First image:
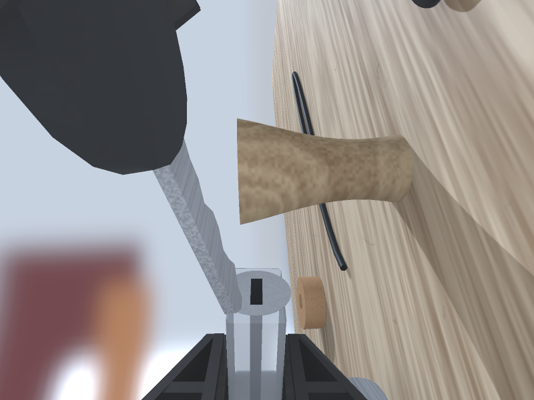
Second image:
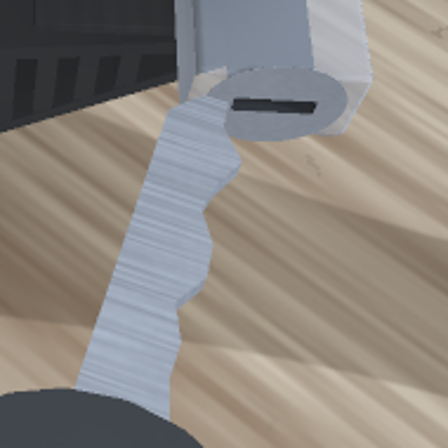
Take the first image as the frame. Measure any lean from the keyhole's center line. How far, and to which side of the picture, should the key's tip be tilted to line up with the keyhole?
12° to the left
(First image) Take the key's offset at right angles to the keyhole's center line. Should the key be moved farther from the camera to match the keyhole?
Yes
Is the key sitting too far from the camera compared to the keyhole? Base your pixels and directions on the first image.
No
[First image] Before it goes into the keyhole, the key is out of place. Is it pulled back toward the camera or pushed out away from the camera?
Pulled back
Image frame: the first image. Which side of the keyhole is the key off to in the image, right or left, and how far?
Left, 4 mm
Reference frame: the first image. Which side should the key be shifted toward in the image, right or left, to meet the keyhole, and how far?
Right, 4 mm
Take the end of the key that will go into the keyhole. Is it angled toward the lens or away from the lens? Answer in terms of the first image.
Away from the lens
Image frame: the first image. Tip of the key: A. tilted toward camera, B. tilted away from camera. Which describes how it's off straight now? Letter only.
B
